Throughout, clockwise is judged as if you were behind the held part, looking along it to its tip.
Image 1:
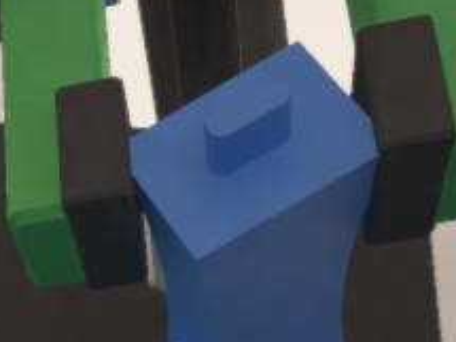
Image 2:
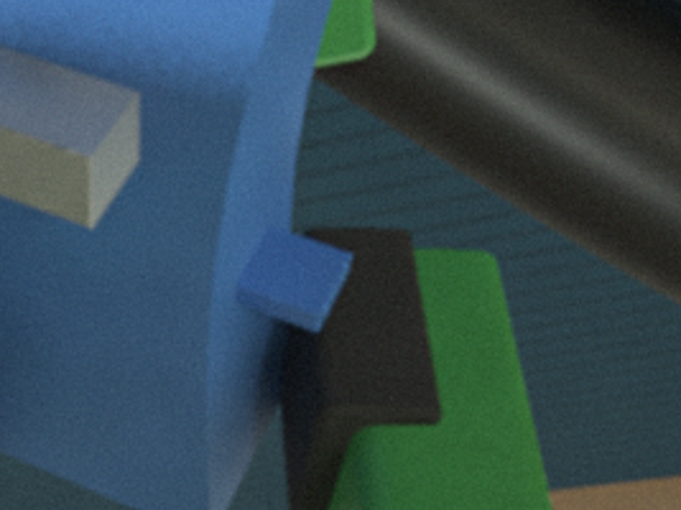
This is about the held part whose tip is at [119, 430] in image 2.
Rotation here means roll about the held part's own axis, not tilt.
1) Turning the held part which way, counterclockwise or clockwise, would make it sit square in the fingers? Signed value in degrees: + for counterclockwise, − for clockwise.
25
